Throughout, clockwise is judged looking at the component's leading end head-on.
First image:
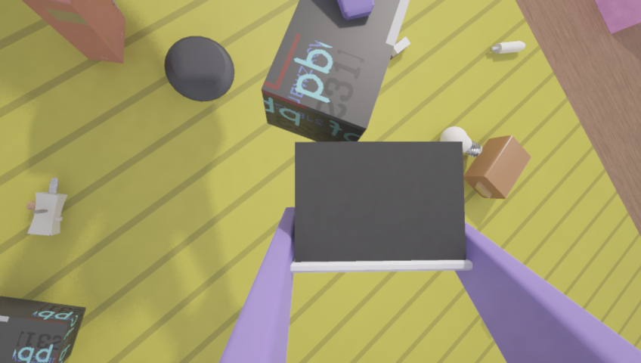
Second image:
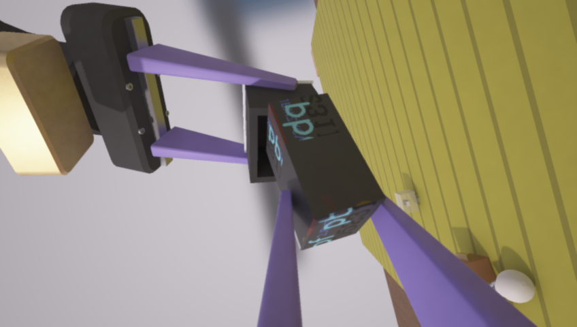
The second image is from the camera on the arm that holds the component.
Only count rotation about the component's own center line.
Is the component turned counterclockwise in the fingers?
Yes

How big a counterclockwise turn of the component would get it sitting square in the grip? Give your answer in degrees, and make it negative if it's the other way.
-5.6

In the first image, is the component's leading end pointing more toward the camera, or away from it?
Toward

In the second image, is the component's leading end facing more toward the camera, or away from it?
Away
